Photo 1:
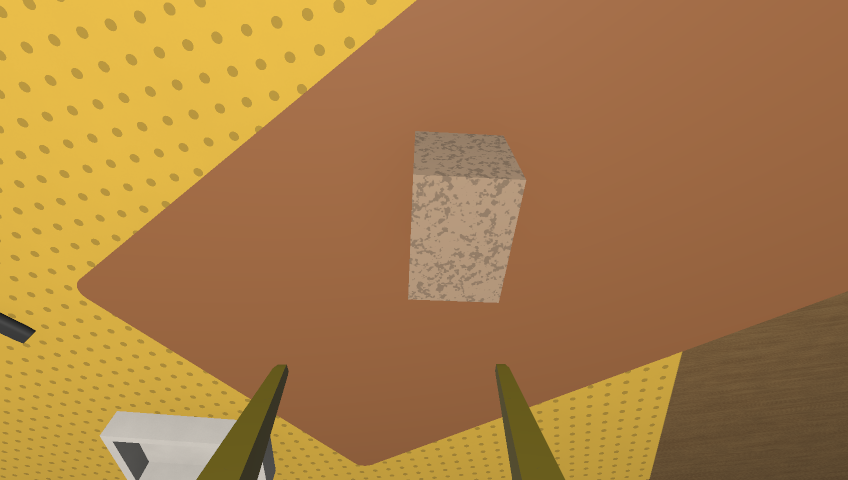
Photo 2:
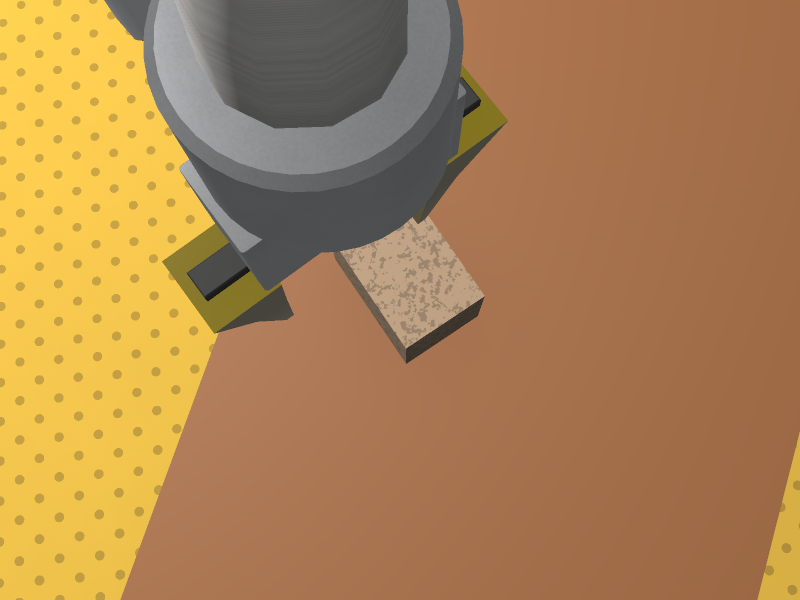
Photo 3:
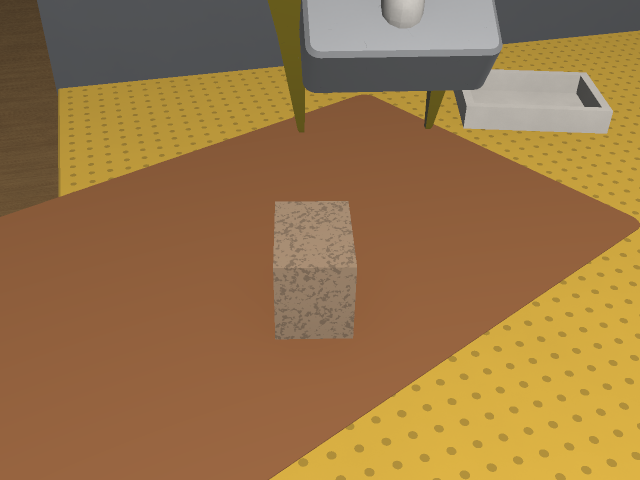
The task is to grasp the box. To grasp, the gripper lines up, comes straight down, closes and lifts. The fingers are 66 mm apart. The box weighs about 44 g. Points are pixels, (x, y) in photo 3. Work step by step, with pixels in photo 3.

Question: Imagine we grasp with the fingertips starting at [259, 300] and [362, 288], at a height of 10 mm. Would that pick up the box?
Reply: Way in: clear.
The fingers overlap it by 43 mm from their tips.
Width at the pads: 48 mm
Once gripped, the pads press on it about 10° from head-on.
Weight: about 44 g
Center of mass: [313, 268], 5 mm horizontally from the middle of where it's gripped
The pads can hold that.
Answer: Yes
